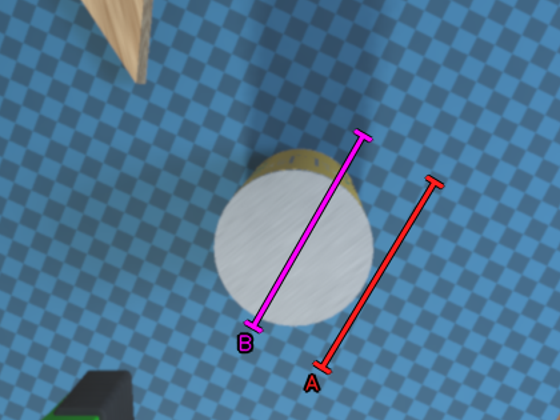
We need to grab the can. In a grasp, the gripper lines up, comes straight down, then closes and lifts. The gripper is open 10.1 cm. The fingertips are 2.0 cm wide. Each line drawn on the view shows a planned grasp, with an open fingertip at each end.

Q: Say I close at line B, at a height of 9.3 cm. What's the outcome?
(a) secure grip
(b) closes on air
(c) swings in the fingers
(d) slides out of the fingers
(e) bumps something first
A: a
